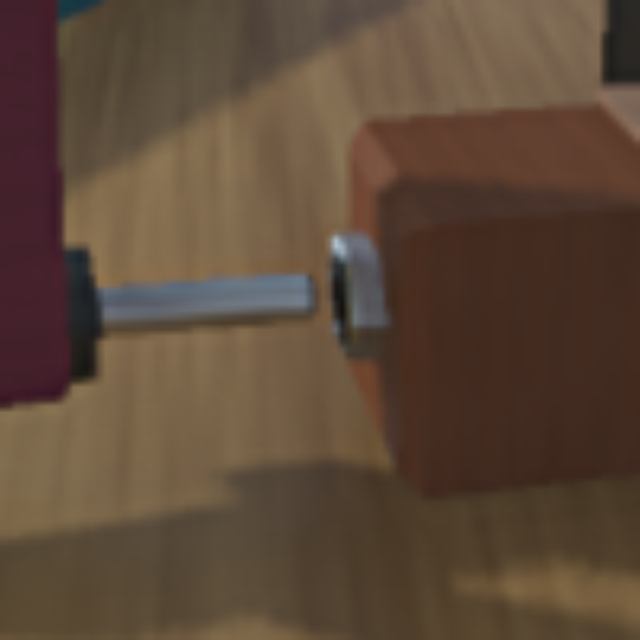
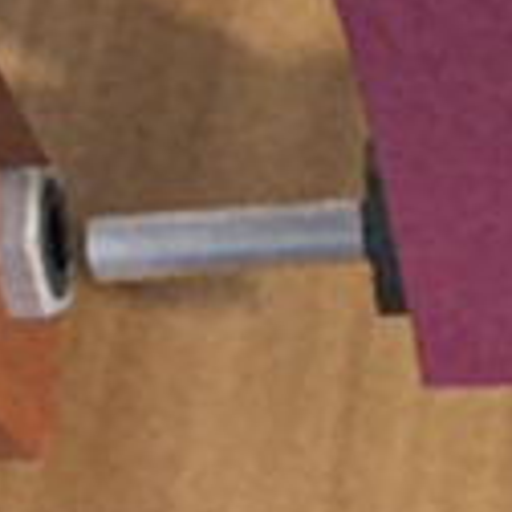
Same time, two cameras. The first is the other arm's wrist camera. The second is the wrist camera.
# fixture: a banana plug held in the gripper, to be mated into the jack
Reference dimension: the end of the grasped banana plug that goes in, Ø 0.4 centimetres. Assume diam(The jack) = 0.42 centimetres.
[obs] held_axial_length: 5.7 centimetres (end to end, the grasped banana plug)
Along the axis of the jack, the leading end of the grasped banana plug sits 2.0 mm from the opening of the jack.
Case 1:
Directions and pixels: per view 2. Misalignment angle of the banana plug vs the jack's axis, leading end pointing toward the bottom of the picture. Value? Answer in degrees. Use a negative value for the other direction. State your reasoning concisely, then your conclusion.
Leading end at x=86, y=250
10 mm back along its center line: x=245, y=239
If it were straight, that would be at x=246, y=245
The difference has a component of 6.4 px toward the top of the picture
At about 16.41 px/mm, that's 6.4 / 16.41 = 0.4 mm
Its rear end leans asin(0.4 / 10) = 2° that way, so its leading end points toward the bottom of the picture
Answer: 2

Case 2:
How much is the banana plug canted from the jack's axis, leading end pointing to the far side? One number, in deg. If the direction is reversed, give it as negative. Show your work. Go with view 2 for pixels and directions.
If it were straight, the banana plug would be seen about 76° from end-on
It's seen about 74° from end-on
Its rear end leans 76 - 74 = 2° to the near side, so its leading end points to the far side
Answer: 2

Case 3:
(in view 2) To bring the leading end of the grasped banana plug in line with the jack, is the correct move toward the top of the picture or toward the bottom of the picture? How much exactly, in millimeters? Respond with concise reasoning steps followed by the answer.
Leading end at x=86, y=250, jack at x=55, y=240
Gap along the axis ≈ 2.0 mm
Pushed straight in, it lands at x=55, y=251
Its miss has a component of 11.7 px toward the bottom of the picture
Scale that way ≈ 16.31 px/mm
Offset = 11.7 / 16.31 = 0.7 mm
Answer: up, 0.7 mm
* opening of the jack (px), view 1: x=339, y=299
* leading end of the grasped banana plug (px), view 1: x=313, y=297
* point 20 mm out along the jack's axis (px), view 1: x=92, y=326
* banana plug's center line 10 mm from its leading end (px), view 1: x=191, y=306
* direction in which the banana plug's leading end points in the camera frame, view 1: [0.98, -0.10, 0.17]
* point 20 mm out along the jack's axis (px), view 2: x=374, y=229
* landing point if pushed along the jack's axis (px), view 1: x=337, y=295
